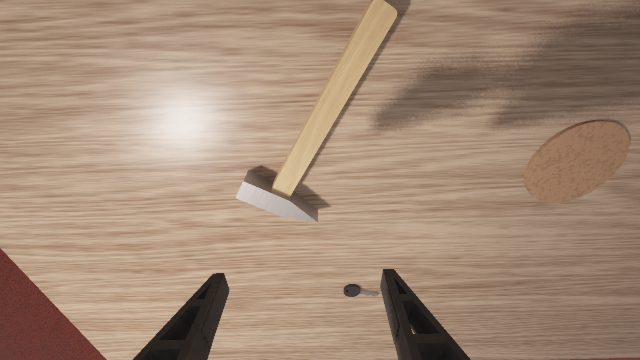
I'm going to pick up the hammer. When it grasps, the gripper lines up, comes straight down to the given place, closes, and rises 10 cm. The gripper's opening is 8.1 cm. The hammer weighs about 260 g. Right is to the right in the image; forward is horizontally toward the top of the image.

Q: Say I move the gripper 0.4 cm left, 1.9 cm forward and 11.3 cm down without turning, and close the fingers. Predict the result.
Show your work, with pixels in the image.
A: Open fingertips: (257, 155) and (350, 153)
Their height above the table: 1.8 cm
Way in: clear.
Between the pads: nothing. They close 0.2 cm short of it.
Answer: The fingers miss it, and close on air.

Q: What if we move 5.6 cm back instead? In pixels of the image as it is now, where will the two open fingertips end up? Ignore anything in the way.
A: (243, 338) and (370, 335)

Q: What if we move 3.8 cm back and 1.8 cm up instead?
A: (230, 356) and (379, 352)
